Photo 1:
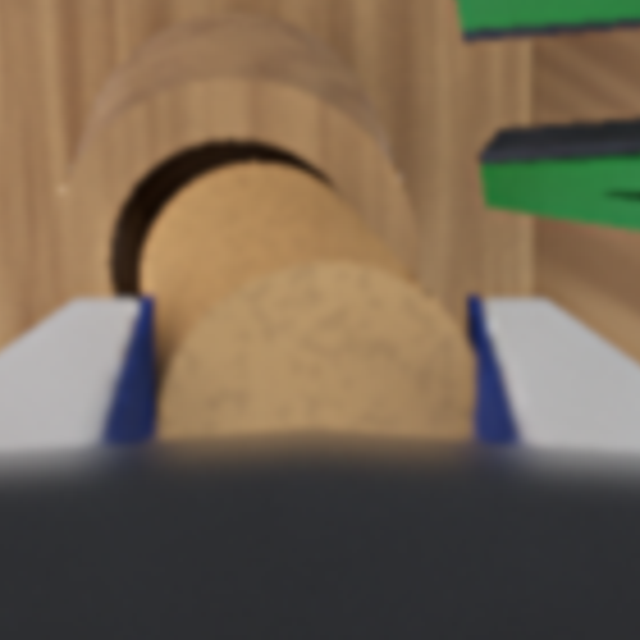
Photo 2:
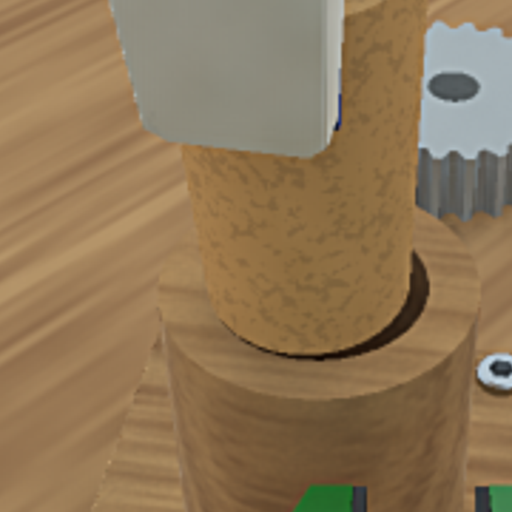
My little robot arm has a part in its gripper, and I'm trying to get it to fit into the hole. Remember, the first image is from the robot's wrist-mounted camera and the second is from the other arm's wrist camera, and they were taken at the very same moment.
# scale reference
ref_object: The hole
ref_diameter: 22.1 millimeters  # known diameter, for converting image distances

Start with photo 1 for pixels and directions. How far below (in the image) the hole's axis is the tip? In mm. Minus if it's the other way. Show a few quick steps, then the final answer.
Tip at (256, 276), hole at (234, 261)
Gap along the axis ≈ 2.5 mm
Pushed straight in, it lands at (256, 269)
Its miss has a component of 7.5 px down in the image
Scale that way ≈ 11.03 px/mm
Offset = 7.5 / 11.03 = 0.7 mm
Answer: 0.7
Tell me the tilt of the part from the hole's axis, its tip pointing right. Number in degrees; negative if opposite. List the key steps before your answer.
Tip at (256, 276)
30 mm back along its center line: (304, 382)
If it were straight, that would be at (261, 384)
The difference has a component of 43.2 px right
At about 13.81 px/mm, that's 43.2 / 13.81 = 3.1 mm
Its rear end leans asin(3.1 / 30) = 6° that way, so its tip points left
Answer: -6
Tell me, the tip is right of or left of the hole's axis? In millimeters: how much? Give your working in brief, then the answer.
Tip at (256, 276), hole at (234, 261)
Gap along the axis ≈ 2.5 mm
Pushed straight in, it lands at (256, 269)
Its miss has a component of 22.0 px right
Scale that way ≈ 11.41 px/mm
Offset = 22.0 / 11.41 = 1.9 mm
Answer: Right, 1.9 mm
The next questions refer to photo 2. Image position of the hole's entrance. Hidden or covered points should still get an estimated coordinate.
(320, 284)
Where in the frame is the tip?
(308, 277)
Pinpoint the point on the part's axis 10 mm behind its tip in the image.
(304, 203)
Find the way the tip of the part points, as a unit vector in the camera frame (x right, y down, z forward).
[-0.02, 0.63, 0.77]
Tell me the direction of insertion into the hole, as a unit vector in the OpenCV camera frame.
[-0.03, 0.71, 0.70]
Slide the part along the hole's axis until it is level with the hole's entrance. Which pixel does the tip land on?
(309, 296)
